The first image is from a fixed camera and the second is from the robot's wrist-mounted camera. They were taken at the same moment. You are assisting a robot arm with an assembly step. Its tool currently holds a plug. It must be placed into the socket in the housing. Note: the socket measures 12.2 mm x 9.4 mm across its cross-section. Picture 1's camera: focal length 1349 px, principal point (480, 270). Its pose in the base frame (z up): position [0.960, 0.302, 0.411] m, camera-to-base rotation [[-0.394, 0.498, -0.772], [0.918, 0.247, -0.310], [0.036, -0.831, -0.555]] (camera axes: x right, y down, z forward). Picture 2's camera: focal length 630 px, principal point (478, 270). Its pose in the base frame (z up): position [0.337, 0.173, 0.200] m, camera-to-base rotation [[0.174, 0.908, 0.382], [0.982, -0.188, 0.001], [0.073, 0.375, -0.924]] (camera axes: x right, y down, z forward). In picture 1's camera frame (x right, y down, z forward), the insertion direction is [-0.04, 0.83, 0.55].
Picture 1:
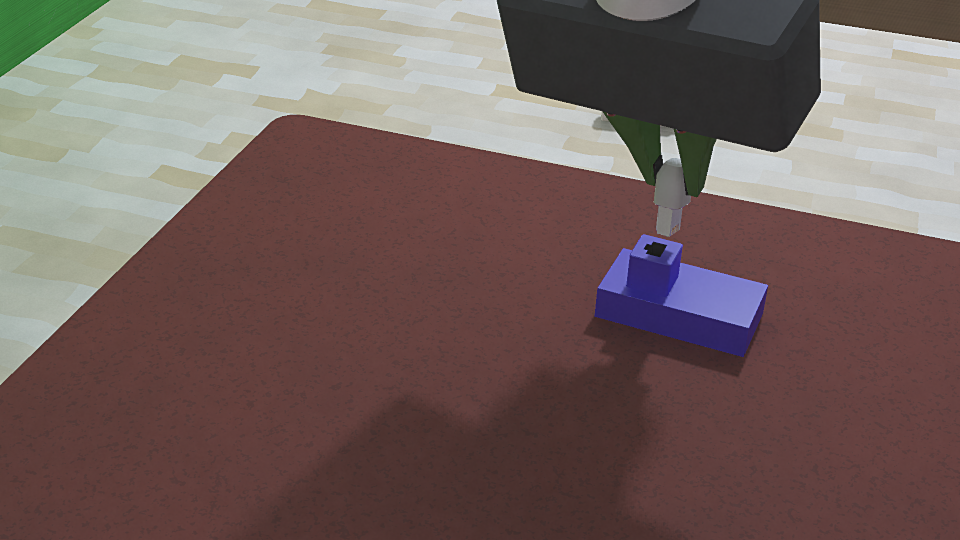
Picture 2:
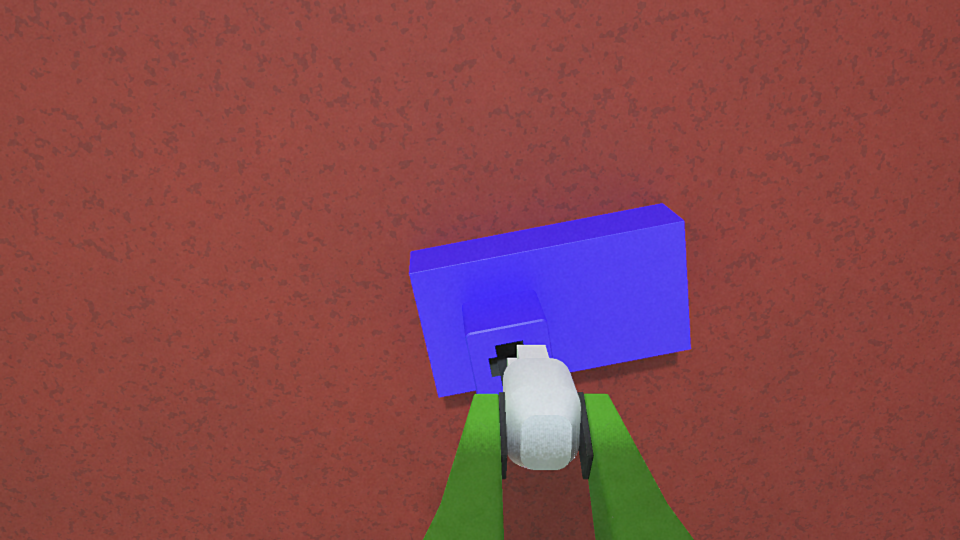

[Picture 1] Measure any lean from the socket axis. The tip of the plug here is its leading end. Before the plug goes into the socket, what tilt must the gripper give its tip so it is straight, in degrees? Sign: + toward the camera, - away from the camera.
-9.1°

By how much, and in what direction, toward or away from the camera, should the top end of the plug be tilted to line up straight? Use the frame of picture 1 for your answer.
9.1° toward the camera

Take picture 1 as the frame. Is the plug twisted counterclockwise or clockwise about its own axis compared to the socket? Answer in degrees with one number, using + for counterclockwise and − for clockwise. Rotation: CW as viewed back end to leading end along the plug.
-10.3

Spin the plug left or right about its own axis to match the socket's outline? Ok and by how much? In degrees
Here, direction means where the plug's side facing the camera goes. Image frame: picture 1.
10.3° right

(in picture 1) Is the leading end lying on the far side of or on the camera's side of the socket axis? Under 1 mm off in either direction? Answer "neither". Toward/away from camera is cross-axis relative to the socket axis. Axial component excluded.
Far side

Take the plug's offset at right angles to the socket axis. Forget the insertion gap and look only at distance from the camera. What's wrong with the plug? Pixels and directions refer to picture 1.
Too far from the camera.
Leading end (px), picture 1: (668, 231)
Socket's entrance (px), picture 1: (656, 249)
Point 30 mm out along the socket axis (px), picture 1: (663, 195)
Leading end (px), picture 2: (530, 367)
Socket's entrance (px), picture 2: (512, 363)
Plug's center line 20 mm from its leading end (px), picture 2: (538, 405)
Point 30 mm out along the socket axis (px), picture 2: (530, 437)
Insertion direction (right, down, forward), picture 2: [-0.07, -0.38, 0.92]
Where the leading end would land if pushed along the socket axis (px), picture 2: (525, 348)
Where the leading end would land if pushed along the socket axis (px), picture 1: (666, 247)
